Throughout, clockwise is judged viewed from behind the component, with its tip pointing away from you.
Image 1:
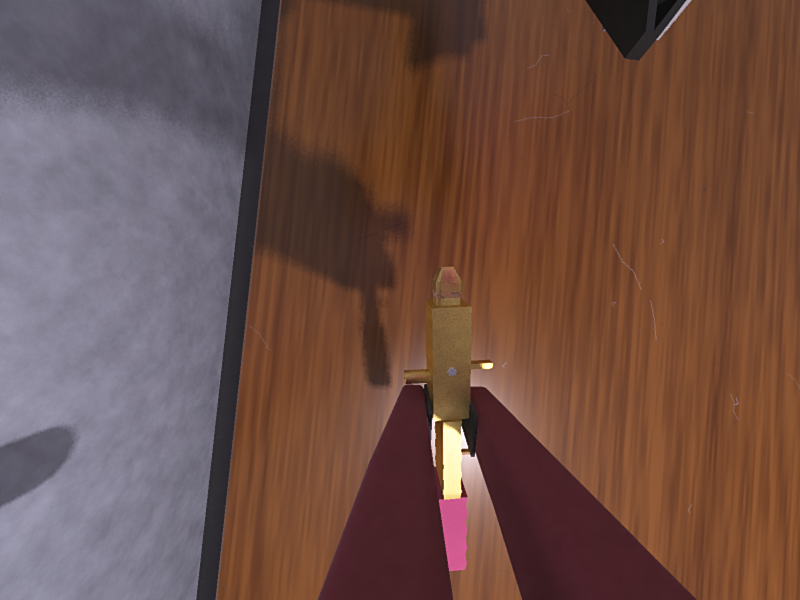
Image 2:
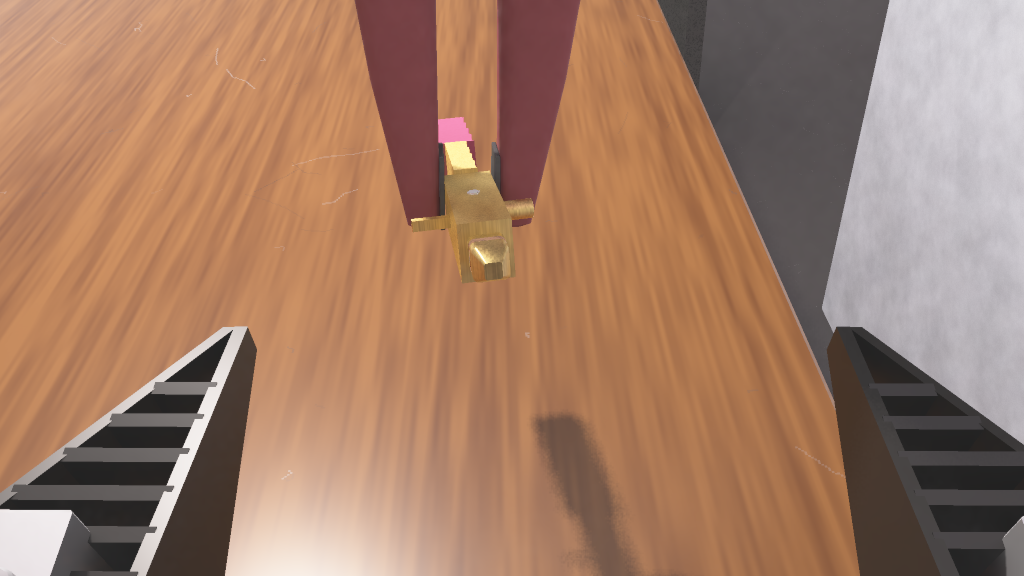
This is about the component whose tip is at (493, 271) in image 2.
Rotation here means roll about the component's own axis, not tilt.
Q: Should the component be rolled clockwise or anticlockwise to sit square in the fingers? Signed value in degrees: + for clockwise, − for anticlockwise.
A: -4.5
